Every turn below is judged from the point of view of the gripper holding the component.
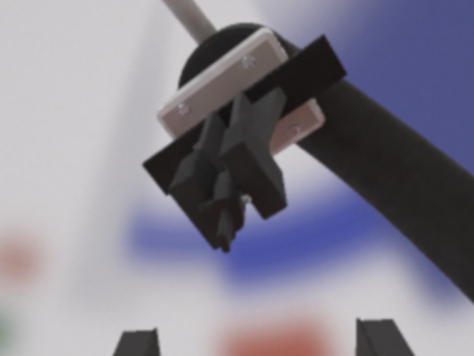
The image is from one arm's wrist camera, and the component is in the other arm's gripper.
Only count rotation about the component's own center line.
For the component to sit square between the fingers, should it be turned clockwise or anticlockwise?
Clockwise
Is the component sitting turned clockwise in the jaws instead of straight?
No
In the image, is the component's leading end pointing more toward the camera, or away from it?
Toward
